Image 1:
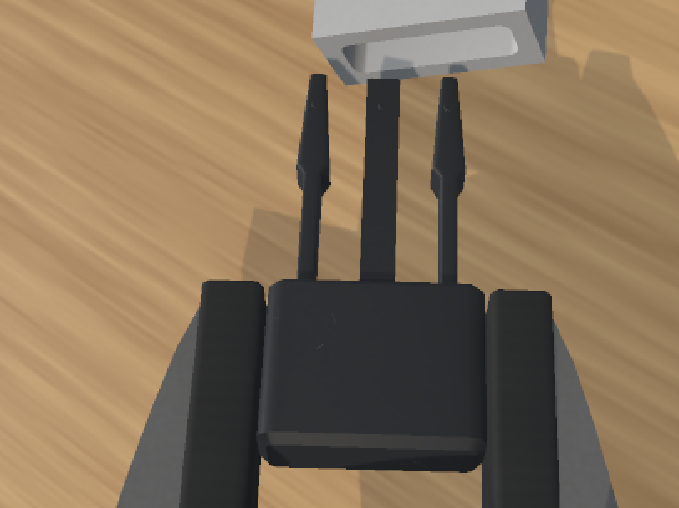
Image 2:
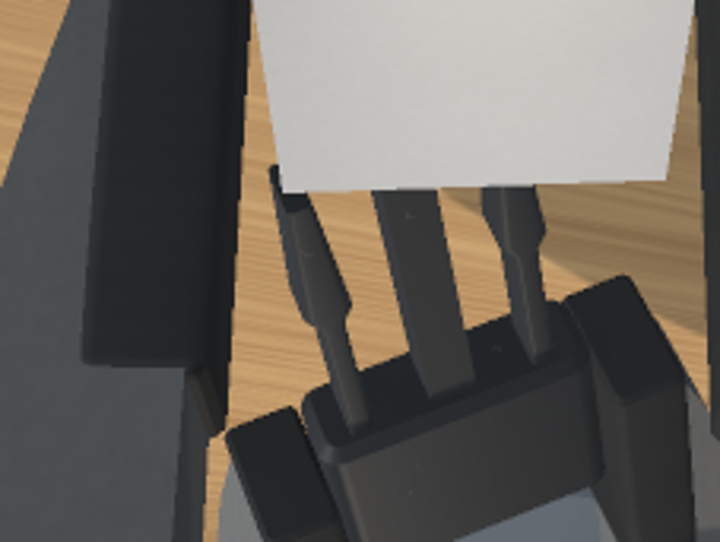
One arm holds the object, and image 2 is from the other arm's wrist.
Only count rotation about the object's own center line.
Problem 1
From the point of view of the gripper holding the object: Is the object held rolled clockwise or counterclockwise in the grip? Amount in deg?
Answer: 1 degree counterclockwise
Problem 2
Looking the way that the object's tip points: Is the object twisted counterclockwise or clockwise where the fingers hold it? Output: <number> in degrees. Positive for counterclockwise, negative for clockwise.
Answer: 1
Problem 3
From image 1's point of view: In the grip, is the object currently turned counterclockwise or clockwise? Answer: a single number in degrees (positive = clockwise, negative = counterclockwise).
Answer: -1
